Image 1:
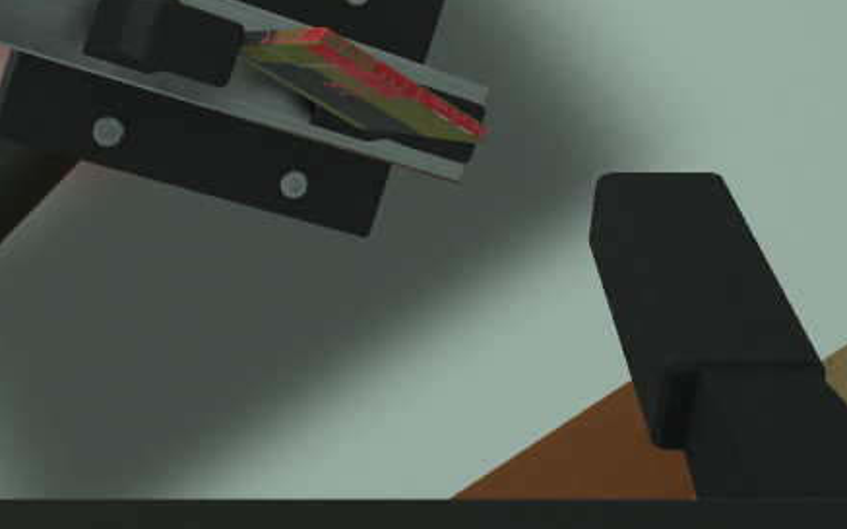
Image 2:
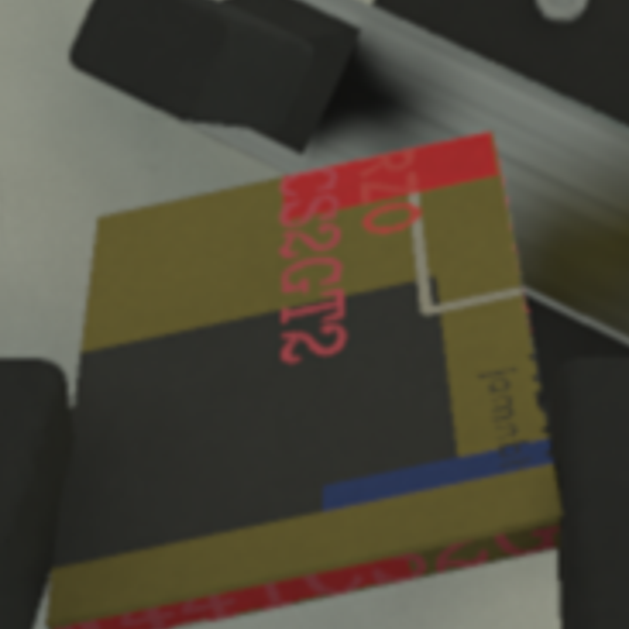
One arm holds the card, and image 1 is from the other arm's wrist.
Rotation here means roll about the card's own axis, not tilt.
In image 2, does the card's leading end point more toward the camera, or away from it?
away

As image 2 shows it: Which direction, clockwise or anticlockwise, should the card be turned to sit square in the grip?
clockwise

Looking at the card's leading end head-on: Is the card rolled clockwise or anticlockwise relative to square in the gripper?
clockwise
